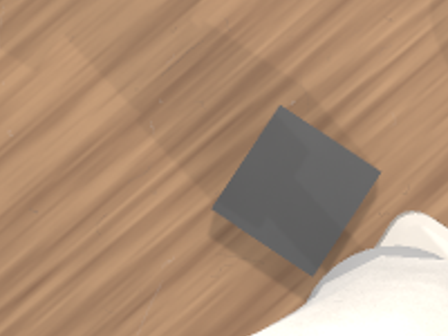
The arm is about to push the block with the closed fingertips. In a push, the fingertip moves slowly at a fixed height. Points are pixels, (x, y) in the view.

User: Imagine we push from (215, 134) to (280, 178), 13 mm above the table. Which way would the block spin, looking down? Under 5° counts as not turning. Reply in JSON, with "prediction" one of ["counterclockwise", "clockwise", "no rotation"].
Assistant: {"prediction": "no rotation"}
